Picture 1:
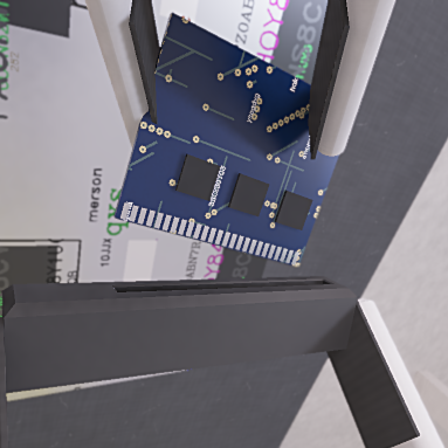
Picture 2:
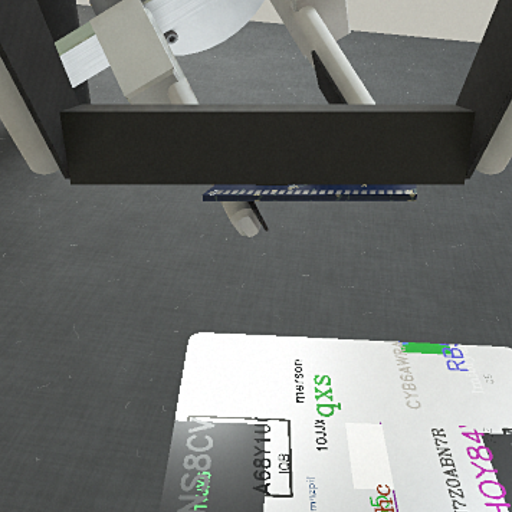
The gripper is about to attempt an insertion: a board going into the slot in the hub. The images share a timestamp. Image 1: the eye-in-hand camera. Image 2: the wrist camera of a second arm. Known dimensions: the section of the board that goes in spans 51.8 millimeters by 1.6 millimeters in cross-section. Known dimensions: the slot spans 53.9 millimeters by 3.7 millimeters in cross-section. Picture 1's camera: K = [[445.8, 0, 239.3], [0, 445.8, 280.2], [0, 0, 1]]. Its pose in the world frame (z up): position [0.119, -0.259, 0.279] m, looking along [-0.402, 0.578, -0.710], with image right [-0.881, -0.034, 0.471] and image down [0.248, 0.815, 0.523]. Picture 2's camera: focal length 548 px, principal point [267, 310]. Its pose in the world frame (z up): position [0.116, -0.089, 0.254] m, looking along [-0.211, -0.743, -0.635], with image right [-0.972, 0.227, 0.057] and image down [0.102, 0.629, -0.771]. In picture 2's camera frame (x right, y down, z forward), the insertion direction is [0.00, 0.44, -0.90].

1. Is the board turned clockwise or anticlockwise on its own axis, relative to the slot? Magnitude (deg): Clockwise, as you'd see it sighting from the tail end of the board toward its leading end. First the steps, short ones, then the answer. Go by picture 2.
Across its leading end, its midline runs from [204, 198] to [413, 198]
Matched to the slot, that would run from [204, 192] to [413, 204]
So it's rolled about 3° clockwise
=> clockwise, 3 deg

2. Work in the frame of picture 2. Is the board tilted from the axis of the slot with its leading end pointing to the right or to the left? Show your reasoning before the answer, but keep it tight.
Leading end at [304, 198]
10 mm back along its center line: [311, 188]
If it were straight, that would be at [302, 188]
The difference has a component of 8.4 px to the right
At about 3.91 px/mm, that's 8.4 / 3.91 = 2.1 mm
Its tail end leans asin(2.1 / 10) = 12° that way, so its leading end points to the left
=> left

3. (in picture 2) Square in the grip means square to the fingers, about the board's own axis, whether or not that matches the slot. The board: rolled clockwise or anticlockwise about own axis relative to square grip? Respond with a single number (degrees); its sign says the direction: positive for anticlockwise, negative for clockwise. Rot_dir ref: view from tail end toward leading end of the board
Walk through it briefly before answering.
Across its leading end, its midline runs from [204, 198] to [413, 198]
Square in the fingers, that would run from [218, 240] to [405, 149]
So it's rolled about 26° anticlockwise
=> 26

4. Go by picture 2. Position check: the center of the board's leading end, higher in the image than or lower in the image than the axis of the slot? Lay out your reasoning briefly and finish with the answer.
Leading end at [304, 198], slot at [304, 139]
Gap along the axis ≈ 5.7 mm
Pushed straight in, it lands at [306, 204]
Its miss has a component of 65.0 px toward the bottom of the picture
Scale that way ≈ 4.5 px/mm
Offset = 65.0 / 4.5 = 14.4 mm
=> lower
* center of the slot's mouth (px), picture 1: [235, 284]
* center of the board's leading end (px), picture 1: [215, 244]
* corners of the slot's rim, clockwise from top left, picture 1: [113, 285], [323, 279], [332, 283], [118, 291]
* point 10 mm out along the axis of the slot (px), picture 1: [241, 241]
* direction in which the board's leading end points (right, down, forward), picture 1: [-0.32, 0.93, 0.18]
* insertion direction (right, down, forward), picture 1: [-0.13, 0.95, 0.28]
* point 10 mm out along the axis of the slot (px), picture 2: [301, 132]
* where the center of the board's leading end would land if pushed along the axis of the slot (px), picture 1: [213, 266]

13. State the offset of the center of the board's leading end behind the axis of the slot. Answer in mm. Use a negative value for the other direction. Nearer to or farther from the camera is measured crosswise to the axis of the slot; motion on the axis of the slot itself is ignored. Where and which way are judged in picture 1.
13.2

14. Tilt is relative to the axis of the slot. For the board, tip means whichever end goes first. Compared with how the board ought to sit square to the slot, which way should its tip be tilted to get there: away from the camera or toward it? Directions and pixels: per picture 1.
Away from the camera
